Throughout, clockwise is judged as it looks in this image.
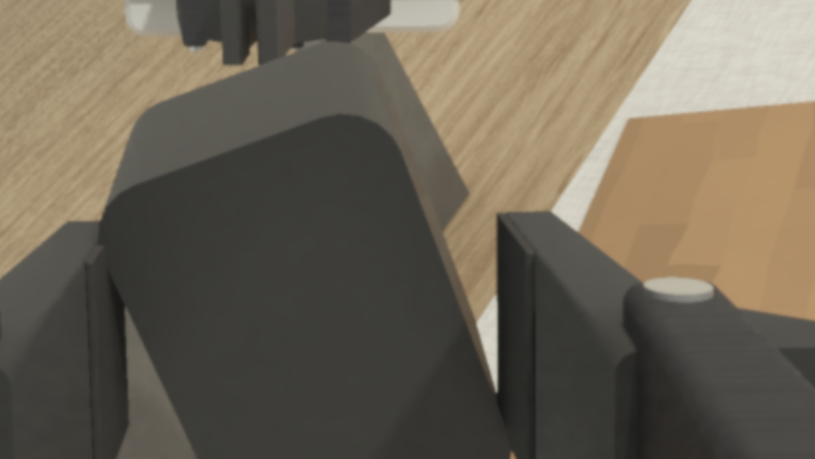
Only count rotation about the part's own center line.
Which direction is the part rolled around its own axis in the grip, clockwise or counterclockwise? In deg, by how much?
counterclockwise, 20°
